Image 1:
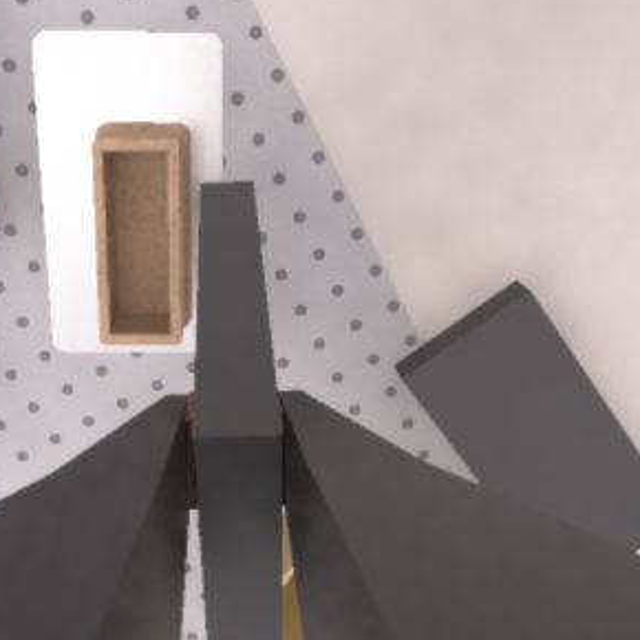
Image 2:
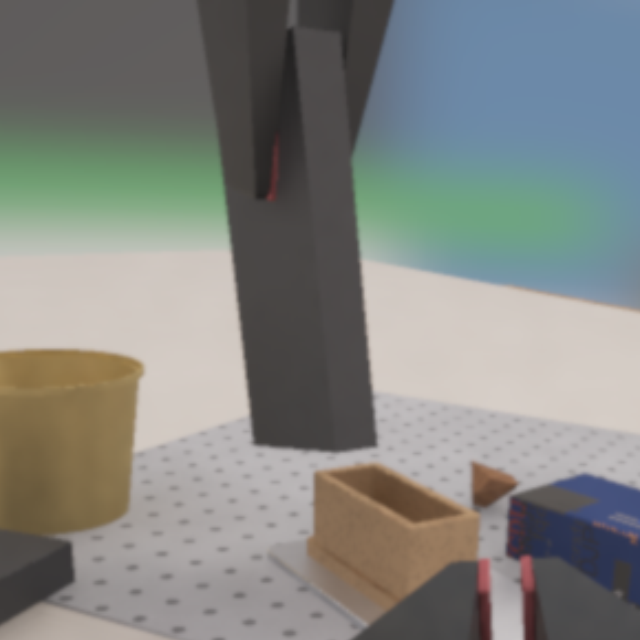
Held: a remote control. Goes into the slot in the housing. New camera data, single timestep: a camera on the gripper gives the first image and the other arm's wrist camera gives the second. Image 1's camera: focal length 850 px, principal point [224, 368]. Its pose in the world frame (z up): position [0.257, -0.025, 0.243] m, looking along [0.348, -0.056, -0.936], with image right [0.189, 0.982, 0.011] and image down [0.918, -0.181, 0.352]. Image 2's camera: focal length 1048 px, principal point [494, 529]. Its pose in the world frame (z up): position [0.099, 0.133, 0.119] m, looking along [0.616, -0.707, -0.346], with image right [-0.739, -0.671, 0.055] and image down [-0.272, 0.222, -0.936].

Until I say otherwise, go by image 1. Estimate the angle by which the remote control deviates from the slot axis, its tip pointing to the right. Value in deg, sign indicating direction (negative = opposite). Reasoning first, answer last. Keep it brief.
Tip at [230, 268]
50 mm back along its center line: [234, 383]
If it were straight, that would be at [234, 334]
The difference has a component of 0.3 px to the right
At about 5.32 px/mm, that's 0.3 / 5.32 = 0.1 mm
Its back end leans asin(0.1 / 50) = 0° that way
Answer: 0
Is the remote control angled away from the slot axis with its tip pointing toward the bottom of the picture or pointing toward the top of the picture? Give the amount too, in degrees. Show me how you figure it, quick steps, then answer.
Tip at [230, 268]
50 mm back along its center line: [234, 383]
If it were straight, that would be at [234, 334]
The difference has a component of 51.6 px toward the bottom of the picture
At about 5.0 px/mm, that's 51.6 / 5.0 = 10.3 mm
Its back end leans asin(10.3 / 50) = 12° that way, so its tip points toward the top of the picture
Answer: Up, 12 degrees
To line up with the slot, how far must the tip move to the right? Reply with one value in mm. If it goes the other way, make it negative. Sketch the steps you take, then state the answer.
Tip at [230, 268], slot at [138, 246]
Gap along the axis ≈ 15.2 mm
Pushed straight in, it lands at [229, 254]
Its miss has a component of 90.8 px to the right
Scale that way ≈ 3.9 px/mm
Offset = 90.8 / 3.9 = 23.3 mm
Answer: -23.3
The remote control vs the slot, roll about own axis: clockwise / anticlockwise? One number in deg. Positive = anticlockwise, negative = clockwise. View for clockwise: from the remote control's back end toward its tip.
+3
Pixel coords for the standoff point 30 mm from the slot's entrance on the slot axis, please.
[126, 276]
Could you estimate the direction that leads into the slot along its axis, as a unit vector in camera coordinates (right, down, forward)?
[-0.01, -0.35, 0.94]
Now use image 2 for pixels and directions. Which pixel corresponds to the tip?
[312, 446]
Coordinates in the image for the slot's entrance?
[392, 491]
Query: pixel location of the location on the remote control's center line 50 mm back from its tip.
[291, 246]
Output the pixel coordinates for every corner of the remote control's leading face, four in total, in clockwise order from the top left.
[253, 446], [292, 440], [378, 447], [335, 453]
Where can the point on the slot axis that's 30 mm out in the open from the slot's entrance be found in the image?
[395, 383]
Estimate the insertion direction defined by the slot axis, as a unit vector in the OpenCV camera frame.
[-0.06, 0.94, 0.35]
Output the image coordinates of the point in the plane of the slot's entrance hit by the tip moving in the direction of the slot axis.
[312, 502]
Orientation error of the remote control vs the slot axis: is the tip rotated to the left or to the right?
Right
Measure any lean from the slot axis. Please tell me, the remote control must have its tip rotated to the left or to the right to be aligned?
To the left.
